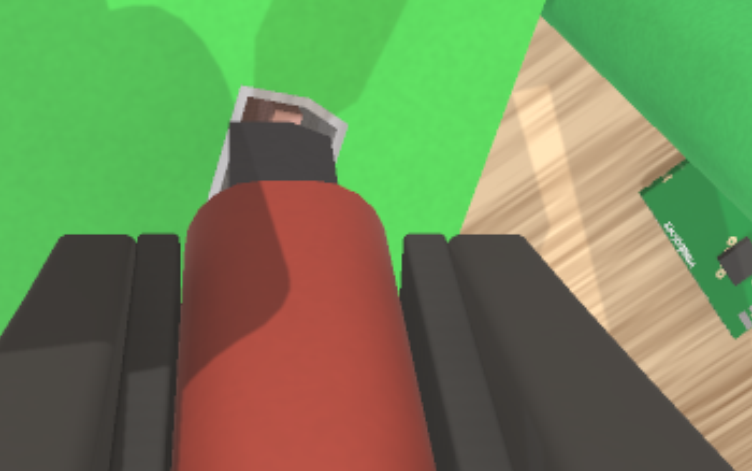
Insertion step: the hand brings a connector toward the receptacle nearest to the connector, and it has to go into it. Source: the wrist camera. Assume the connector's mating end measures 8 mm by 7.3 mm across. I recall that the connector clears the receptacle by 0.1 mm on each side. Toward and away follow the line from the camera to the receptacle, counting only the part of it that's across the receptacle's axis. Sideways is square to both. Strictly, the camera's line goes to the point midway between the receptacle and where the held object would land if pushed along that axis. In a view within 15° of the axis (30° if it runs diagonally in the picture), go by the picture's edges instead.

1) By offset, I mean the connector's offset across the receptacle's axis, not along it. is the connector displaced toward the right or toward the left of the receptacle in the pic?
toward the left
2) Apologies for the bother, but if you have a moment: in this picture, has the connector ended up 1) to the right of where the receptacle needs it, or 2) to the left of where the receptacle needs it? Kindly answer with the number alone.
2
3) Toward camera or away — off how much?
1.4 mm toward the camera.
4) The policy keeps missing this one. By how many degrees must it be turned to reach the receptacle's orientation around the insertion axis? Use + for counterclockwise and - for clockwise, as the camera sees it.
-16°
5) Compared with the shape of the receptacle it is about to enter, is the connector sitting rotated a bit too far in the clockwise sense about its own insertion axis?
No
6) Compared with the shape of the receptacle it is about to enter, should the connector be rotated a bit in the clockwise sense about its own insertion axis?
Yes
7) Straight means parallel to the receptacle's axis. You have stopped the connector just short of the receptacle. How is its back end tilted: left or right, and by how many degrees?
Left, 10°
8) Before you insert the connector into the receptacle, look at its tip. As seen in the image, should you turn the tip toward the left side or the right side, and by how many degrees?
The left side, 10 degrees
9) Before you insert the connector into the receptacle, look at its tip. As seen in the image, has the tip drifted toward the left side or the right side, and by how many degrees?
The right side, 10 degrees
